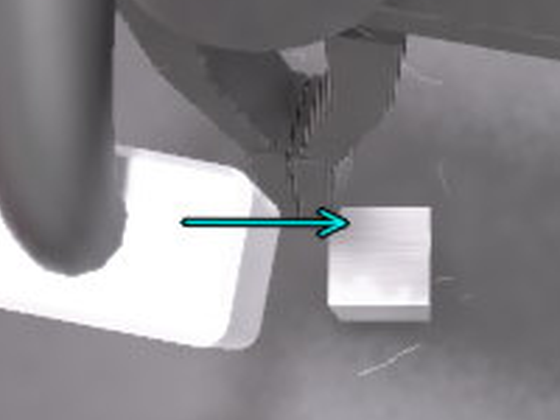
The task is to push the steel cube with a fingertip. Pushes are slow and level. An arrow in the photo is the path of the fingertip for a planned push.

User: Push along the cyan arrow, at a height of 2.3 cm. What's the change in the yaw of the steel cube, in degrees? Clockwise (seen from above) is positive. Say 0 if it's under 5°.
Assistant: 19
